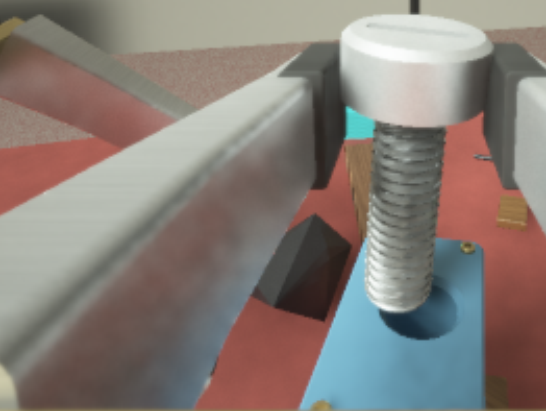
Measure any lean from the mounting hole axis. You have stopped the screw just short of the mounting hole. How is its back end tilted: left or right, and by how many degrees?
Right, 3°
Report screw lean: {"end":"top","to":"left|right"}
{"end":"top","to":"right"}
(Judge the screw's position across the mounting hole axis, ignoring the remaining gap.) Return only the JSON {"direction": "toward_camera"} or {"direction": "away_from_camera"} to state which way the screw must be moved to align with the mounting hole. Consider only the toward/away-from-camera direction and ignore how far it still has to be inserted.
{"direction": "toward_camera"}
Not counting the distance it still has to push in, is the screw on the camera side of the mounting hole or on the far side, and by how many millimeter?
On the far side, 3 mm.
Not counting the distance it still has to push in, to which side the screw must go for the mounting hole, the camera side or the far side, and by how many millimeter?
To the camera side, 3 mm.
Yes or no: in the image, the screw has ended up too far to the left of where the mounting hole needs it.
Yes
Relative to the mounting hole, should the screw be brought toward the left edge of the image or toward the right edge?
It should be brought toward the right edge.
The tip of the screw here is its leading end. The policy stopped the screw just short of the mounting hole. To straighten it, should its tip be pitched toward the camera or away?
Its tip should be pitched toward the camera.
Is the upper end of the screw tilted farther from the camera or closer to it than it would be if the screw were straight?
closer
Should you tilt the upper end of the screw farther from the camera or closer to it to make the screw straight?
farther
